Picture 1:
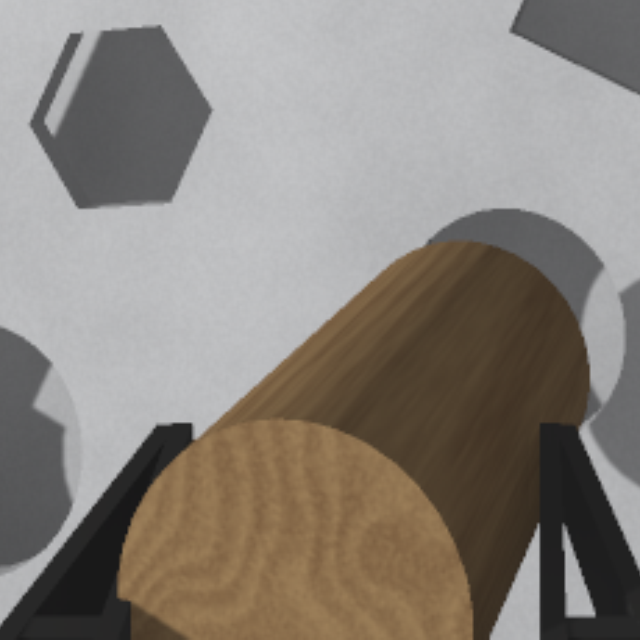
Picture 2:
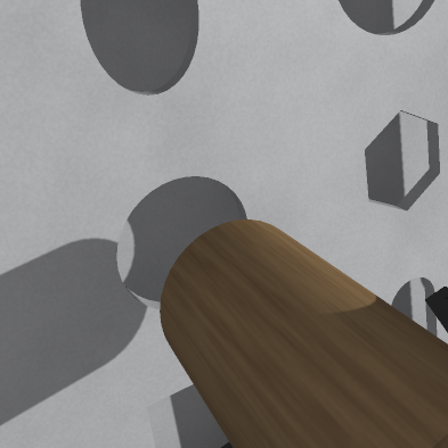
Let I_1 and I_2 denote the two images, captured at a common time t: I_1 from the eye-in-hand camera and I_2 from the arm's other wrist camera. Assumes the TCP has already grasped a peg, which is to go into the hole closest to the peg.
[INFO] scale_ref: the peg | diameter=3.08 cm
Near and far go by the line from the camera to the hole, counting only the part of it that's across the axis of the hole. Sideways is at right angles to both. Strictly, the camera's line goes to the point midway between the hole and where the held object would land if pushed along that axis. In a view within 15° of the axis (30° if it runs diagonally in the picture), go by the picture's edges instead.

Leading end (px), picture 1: (465, 368)
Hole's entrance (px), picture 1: (508, 329)
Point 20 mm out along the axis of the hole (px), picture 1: (472, 370)
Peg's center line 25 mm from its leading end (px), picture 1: (405, 451)
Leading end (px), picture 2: (235, 295)
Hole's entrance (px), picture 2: (186, 244)
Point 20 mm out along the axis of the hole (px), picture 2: (225, 285)
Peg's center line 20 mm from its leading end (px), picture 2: (288, 350)
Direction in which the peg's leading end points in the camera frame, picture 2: [-0.40, -0.15, 0.91]
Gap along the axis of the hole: 23 mm
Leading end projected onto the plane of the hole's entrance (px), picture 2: (188, 247)
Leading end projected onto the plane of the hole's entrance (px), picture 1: (508, 321)
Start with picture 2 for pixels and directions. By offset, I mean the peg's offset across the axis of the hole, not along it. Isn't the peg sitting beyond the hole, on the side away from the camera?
Yes
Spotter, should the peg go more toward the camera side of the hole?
Yes
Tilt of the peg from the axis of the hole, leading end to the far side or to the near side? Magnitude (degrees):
Far side, 3 deg
